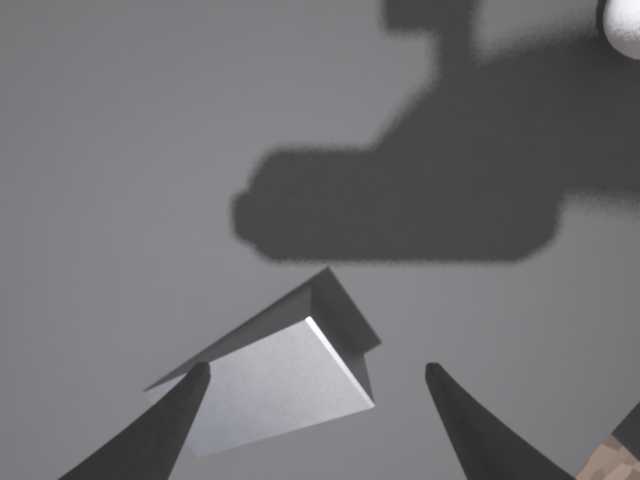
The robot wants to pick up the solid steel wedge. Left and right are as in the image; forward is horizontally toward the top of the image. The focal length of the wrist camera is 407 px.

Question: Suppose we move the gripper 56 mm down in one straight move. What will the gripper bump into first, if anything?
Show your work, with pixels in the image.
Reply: Path of the gripper's tip: (318, 371) to (318, 302)
Height above the table: 83 mm to 27 mm
Nothing is in the way.
Answer: Nothing

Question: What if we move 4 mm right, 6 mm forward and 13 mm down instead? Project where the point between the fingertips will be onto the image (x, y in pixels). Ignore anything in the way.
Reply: (330, 334)

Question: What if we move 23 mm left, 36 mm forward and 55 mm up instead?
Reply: (162, 347)

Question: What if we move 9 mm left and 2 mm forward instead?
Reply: (286, 363)

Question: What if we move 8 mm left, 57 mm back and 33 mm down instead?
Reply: (298, 452)

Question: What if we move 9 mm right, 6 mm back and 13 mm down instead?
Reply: (344, 368)

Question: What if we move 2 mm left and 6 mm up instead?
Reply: (310, 383)

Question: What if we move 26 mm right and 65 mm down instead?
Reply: (374, 295)
